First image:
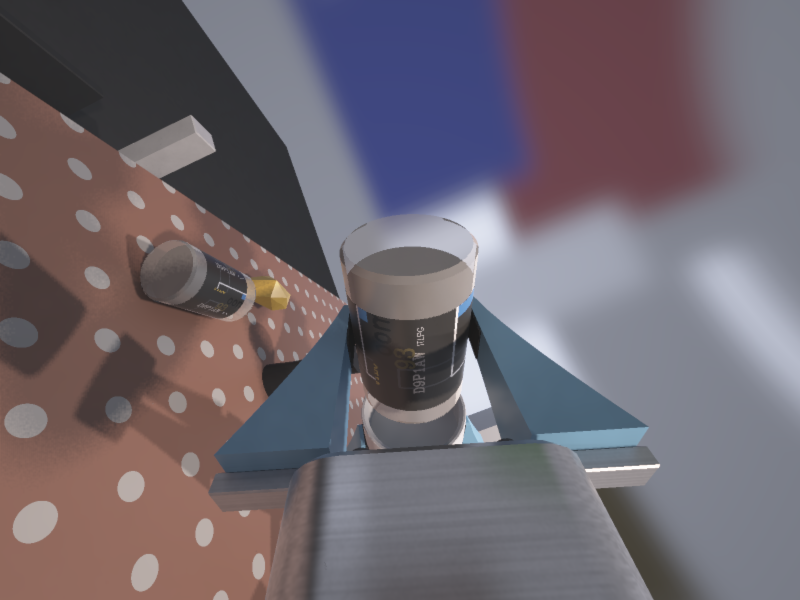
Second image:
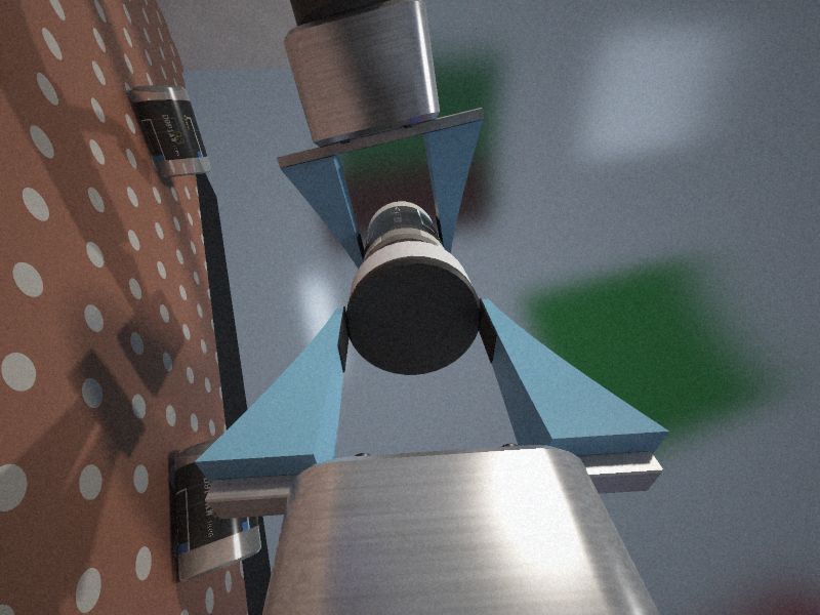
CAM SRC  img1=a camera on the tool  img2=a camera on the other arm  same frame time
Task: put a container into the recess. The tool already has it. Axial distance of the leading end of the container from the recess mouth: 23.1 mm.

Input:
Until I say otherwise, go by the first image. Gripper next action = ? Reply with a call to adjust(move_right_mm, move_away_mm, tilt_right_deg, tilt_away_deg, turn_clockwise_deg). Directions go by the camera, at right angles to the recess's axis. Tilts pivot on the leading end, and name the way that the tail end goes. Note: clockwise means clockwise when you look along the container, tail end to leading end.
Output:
adjust(0.3, 0.0, 0, 0, 0)
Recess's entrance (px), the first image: x=413, y=407
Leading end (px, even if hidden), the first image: x=411, y=381
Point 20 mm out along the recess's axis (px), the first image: x=412, y=385
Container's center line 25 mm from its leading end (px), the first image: x=411, y=348
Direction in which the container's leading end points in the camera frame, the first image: [0.06, 0.77, 0.63]
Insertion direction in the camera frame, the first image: [0.06, 0.77, 0.63]
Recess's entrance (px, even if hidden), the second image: x=410, y=298
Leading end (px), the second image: x=407, y=279
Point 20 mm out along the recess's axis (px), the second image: x=407, y=281
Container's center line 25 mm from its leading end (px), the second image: x=404, y=262
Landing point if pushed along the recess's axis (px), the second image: x=409, y=298
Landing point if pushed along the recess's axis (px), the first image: x=412, y=407
